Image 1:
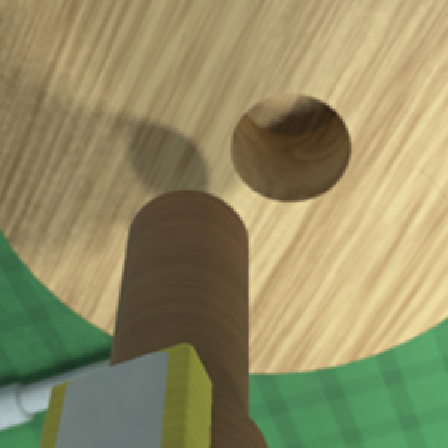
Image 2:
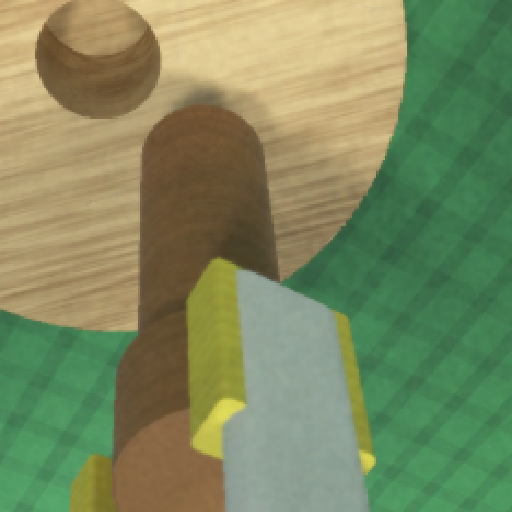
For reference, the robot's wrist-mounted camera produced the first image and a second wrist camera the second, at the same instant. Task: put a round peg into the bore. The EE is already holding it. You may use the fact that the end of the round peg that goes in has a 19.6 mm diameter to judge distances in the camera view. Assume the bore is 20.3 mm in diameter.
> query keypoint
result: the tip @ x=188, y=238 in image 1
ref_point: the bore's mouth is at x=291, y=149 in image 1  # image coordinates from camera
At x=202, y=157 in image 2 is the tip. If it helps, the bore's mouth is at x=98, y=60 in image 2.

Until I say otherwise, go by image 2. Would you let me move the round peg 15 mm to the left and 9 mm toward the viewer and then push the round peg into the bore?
No. Swing the round peg's back end 3 degrees to the right, pivoting on its tip. Then make that move, and push it straight in.
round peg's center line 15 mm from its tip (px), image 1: x=185, y=287
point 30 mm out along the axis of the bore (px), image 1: x=290, y=246
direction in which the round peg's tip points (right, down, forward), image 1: [0.00, -0.62, 0.78]
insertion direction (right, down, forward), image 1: [0.03, -0.65, 0.76]
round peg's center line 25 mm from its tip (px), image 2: x=207, y=244
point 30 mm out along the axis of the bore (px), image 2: x=101, y=151
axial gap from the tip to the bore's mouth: 17 mm
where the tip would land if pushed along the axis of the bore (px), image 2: x=194, y=105
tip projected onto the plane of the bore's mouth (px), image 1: x=195, y=183
